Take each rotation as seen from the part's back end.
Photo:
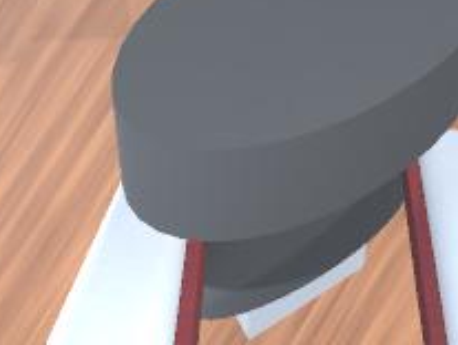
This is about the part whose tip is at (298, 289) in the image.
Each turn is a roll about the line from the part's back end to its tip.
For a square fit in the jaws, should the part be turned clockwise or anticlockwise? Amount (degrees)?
31 degrees clockwise
